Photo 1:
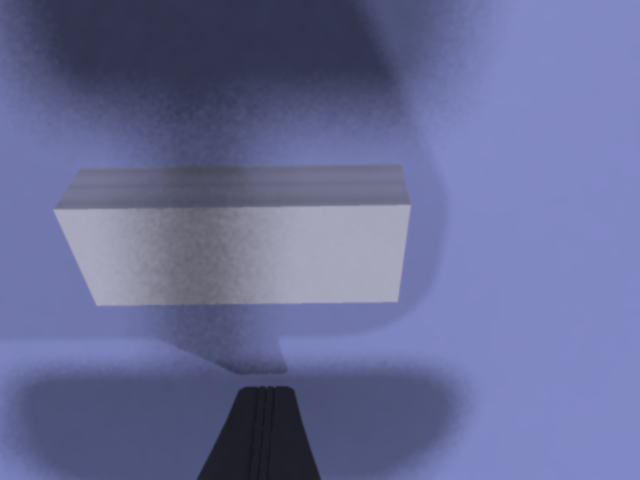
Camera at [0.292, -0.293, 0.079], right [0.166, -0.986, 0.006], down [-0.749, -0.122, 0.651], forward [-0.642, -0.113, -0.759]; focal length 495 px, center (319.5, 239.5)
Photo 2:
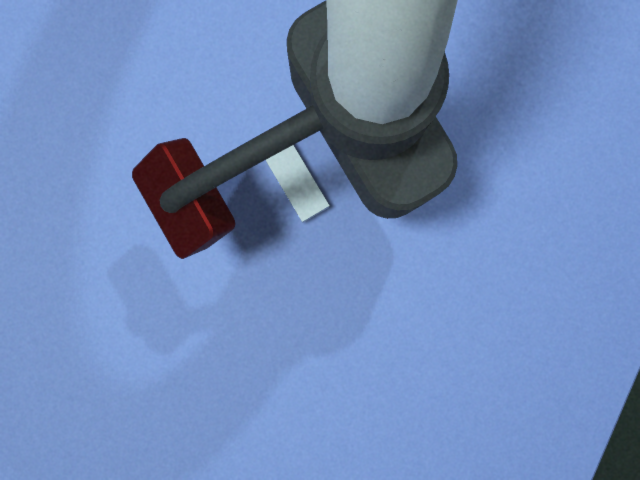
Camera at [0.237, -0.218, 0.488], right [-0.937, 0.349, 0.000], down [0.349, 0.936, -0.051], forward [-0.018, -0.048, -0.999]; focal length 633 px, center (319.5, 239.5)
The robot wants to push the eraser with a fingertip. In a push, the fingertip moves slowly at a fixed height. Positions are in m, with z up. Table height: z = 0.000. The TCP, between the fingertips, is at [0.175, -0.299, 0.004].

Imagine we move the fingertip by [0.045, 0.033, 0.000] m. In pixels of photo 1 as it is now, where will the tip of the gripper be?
[123, 251]

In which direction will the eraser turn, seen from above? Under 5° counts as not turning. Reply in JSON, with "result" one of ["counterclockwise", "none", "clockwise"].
{"result": "clockwise"}

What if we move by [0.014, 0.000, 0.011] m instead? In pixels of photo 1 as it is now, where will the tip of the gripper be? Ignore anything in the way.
[269, 397]
